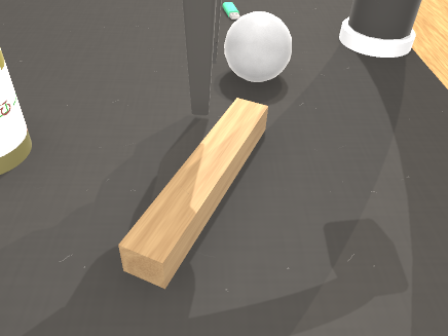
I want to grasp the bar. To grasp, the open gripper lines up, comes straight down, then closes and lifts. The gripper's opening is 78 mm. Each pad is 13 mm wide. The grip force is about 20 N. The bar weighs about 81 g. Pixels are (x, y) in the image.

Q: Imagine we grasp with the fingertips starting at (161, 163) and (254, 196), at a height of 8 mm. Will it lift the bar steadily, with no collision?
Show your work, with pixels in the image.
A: Way in: clear.
The fingers overlap it by 17 mm from their tips.
Width at the pads: 28 mm
Once gripped, the pads press on it head-on.
Weight: about 81 g
Center of mass: (208, 174), 1 mm horizontally from the middle of where it's gripped
The pads can hold that.
Answer: Yes.
